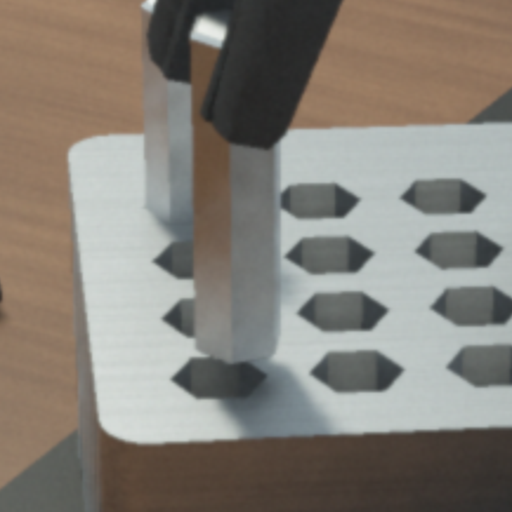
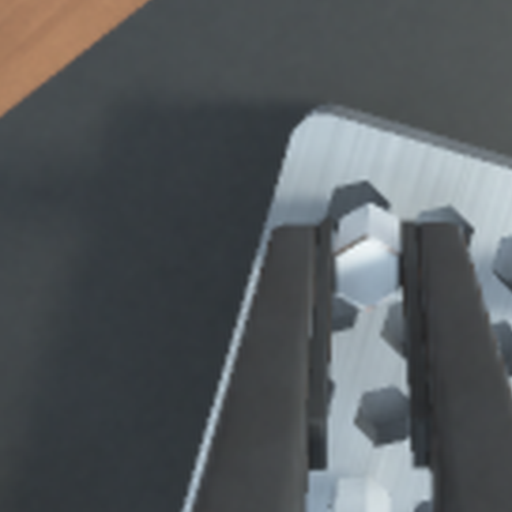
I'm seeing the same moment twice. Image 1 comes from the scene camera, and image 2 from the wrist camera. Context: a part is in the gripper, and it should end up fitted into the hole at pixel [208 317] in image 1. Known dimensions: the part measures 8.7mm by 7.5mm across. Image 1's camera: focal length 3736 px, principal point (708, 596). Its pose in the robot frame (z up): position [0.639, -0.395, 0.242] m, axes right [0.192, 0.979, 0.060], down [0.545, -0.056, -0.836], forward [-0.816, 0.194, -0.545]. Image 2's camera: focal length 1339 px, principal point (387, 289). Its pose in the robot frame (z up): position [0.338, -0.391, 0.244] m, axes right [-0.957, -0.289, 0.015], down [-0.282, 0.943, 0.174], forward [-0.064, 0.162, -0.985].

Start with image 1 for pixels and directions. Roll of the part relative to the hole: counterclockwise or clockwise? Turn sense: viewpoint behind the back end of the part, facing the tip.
Counterclockwise
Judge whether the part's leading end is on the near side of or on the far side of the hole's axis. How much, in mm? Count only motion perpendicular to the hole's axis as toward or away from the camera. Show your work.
Tip at (238, 345), hole at (208, 317)
Gap along the axis ≈ 2.1 mm
Pushed straight in, it lands at (238, 364)
Its miss has a component of 47.5 px to the near side
Scale that way ≈ 5.12 px/mm
Offset = 47.5 / 5.12 = 9.3 mm
Answer: 9.3 mm to the near side
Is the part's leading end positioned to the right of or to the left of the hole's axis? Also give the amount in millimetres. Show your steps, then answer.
Tip at (238, 345), hole at (208, 317)
Gap along the axis ≈ 2.1 mm
Pushed straight in, it lands at (238, 364)
Its miss has a component of 29.7 px right
Scale that way ≈ 10.56 px/mm
Offset = 29.7 / 10.56 = 2.8 mm
Answer: 2.8 mm right
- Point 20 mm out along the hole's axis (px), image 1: (205, 130)
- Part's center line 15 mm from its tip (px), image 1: (237, 204)
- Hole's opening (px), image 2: (441, 237)
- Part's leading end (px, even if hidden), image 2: (369, 234)
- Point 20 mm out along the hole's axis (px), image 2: (450, 260)
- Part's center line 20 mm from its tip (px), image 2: (368, 256)
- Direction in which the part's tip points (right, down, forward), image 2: [0.00, -0.17, 0.99]
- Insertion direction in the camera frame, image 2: [-0.01, -0.17, 0.98]
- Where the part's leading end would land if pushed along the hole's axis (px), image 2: (369, 232)
